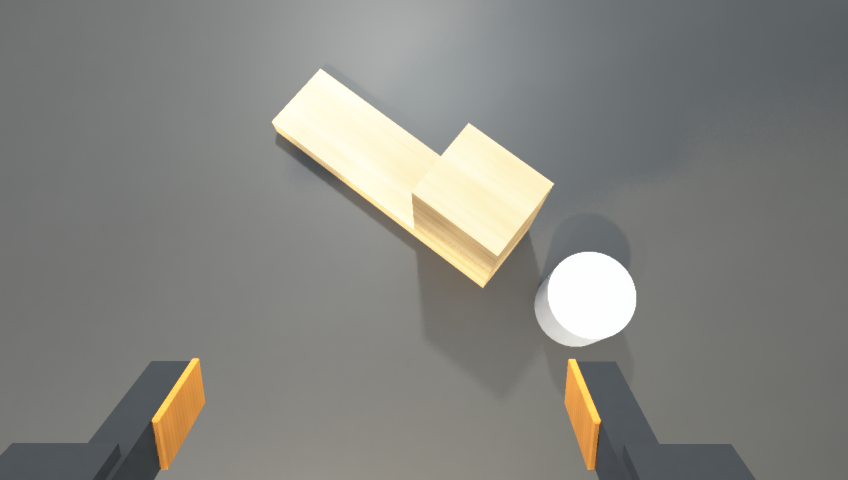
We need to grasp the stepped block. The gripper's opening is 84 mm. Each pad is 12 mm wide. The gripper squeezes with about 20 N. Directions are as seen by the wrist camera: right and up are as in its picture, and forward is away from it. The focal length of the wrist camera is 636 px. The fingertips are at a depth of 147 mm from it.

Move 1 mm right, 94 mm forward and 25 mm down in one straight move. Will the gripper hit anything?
No

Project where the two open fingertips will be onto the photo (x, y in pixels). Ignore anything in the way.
(290, 391) and (512, 391)

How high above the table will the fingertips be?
24 mm

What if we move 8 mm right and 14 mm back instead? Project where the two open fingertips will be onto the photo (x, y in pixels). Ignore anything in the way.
(217, 395) and (620, 396)

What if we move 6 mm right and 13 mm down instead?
(230, 435) and (593, 436)
